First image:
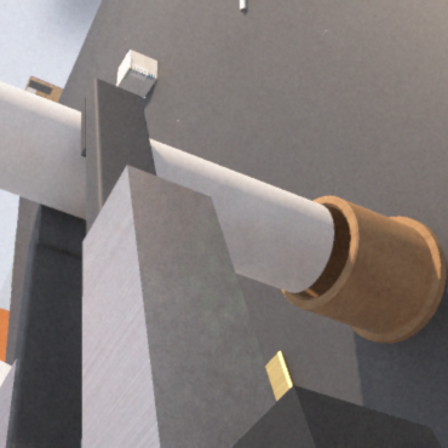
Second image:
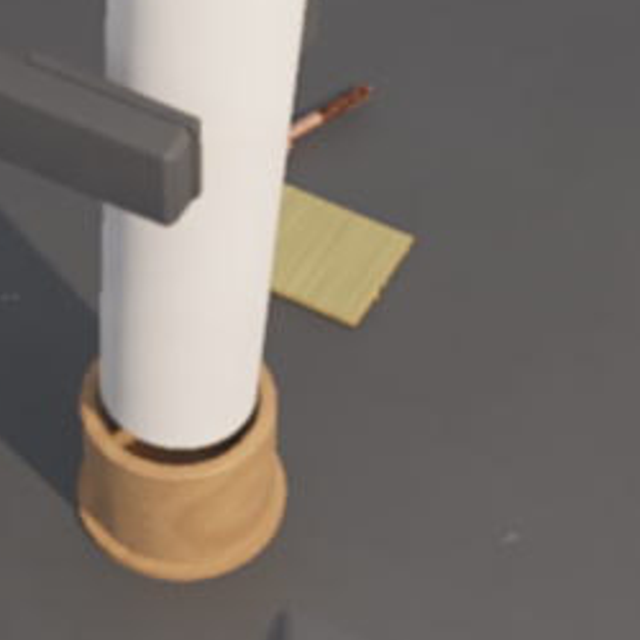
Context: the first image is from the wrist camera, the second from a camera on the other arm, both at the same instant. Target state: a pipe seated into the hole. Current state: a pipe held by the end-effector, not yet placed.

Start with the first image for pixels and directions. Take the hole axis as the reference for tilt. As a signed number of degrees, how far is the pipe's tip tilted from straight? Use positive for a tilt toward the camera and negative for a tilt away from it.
+4°
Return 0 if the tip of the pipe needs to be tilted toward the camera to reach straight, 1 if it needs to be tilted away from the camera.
1
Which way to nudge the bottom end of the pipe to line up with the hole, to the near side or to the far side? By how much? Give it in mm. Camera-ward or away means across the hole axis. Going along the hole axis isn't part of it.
0.1 mm to the near side
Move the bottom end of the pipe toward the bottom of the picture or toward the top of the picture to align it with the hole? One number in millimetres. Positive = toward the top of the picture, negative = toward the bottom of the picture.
0.2
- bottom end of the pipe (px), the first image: [303, 247]
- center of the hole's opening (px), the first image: [313, 250]
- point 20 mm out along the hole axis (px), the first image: [249, 226]
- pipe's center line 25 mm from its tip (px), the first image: [219, 216]
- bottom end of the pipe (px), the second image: [178, 384]
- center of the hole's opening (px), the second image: [178, 398]
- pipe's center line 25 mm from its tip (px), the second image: [186, 274]
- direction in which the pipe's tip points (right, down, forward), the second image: [-0.09, 0.47, 0.88]
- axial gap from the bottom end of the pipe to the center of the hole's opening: 3.2 mm
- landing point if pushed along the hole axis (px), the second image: [178, 397]
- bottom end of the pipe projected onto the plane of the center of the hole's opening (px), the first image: [313, 251]
